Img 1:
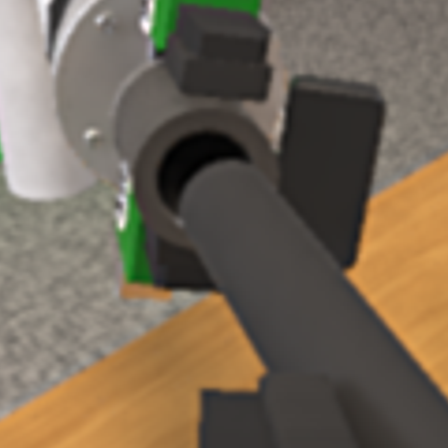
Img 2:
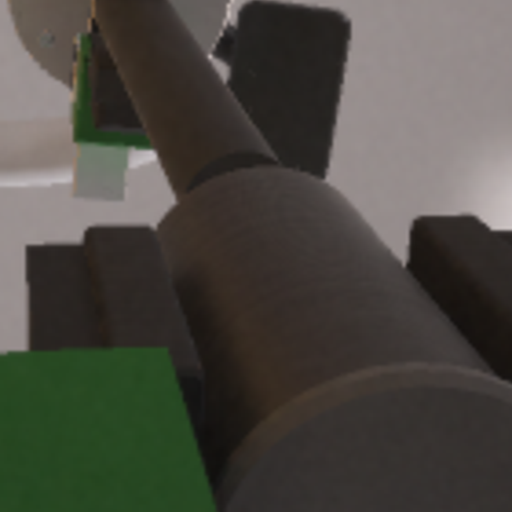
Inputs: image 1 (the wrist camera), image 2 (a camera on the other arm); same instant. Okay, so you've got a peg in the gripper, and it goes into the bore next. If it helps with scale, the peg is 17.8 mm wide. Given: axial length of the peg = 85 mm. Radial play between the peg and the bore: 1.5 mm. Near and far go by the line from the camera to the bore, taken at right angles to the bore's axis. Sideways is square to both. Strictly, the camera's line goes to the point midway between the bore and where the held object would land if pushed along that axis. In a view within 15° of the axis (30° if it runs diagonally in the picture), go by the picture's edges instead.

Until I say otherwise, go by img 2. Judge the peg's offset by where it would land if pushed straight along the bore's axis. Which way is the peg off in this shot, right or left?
It's off to the right.
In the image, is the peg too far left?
No
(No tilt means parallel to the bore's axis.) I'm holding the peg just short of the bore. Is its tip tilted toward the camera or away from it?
Away from the camera.
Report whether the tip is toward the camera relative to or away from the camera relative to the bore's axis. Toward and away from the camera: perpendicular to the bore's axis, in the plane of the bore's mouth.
away
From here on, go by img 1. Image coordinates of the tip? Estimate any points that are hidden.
(226, 205)
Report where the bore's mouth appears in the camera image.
(206, 180)
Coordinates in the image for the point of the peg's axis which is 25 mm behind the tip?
(271, 271)
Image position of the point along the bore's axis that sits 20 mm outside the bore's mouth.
(223, 215)
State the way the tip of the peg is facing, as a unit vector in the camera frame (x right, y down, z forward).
[-0.26, -0.41, 0.88]
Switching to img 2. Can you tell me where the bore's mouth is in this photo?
(257, 274)
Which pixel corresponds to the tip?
(237, 200)
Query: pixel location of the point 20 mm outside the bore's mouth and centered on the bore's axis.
(221, 208)
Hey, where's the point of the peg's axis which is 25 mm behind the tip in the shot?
(195, 125)
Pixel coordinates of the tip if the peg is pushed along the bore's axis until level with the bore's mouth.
(282, 279)
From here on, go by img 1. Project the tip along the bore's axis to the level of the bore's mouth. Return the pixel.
(205, 163)
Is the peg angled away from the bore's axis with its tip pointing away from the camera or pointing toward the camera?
toward
